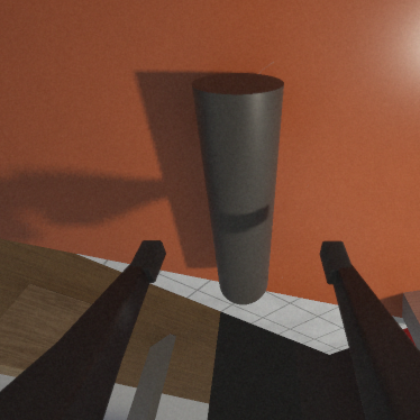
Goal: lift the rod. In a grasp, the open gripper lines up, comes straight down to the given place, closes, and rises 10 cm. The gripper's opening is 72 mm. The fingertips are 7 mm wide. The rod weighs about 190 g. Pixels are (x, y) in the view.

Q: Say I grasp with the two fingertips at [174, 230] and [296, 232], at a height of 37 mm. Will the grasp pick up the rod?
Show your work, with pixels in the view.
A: Way in: clear.
The fingers overlap it by 4 mm from their tips.
They meet a corner or a slope.
That's too steep for friction to hold.
Answer: No.
